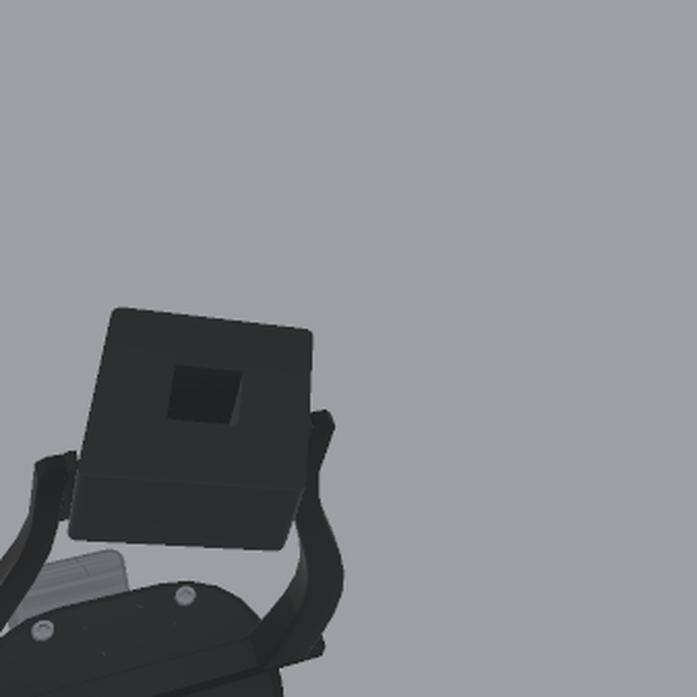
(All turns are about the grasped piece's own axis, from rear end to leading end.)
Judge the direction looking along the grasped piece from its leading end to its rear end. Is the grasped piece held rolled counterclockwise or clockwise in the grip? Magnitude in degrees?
Clockwise, 18 degrees

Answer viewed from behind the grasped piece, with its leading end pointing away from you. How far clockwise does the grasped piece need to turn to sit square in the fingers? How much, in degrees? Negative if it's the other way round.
18

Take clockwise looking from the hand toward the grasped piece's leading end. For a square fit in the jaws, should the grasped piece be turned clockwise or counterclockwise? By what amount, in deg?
Clockwise, 18 degrees

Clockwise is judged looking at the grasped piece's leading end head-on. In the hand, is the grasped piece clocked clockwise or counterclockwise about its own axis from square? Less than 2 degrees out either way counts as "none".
Clockwise
